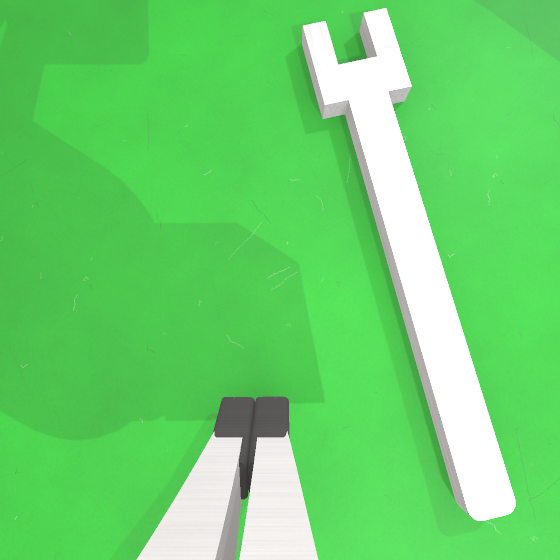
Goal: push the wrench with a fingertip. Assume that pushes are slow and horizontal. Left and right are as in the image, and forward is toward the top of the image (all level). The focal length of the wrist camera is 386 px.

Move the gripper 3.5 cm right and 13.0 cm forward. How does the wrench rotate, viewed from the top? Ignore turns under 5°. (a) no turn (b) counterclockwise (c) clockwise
c
